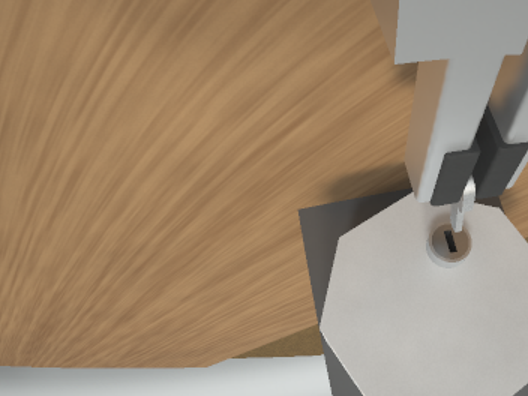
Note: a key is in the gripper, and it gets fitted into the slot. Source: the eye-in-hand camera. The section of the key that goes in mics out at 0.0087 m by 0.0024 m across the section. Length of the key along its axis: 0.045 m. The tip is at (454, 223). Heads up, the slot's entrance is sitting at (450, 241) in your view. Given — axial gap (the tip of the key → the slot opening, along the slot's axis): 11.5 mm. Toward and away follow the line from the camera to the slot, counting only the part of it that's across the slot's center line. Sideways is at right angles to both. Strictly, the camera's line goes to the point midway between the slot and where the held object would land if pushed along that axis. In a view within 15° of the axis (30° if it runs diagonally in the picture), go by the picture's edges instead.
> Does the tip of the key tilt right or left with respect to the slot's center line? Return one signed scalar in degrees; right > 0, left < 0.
7
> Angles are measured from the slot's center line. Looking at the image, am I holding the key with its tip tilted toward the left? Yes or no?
No
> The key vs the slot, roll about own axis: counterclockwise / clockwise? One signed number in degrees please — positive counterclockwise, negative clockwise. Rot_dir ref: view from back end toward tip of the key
0
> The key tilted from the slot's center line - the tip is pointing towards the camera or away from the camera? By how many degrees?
5° away
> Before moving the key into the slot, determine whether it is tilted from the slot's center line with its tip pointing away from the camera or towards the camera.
Away
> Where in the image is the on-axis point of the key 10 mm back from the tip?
(455, 212)
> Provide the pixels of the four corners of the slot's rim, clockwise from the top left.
(443, 231), (450, 229), (457, 251), (449, 253)
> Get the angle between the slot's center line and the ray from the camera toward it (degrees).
24
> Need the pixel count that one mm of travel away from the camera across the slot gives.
2.4
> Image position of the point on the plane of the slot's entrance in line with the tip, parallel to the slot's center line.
(448, 236)
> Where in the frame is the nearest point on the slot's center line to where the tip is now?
(456, 229)
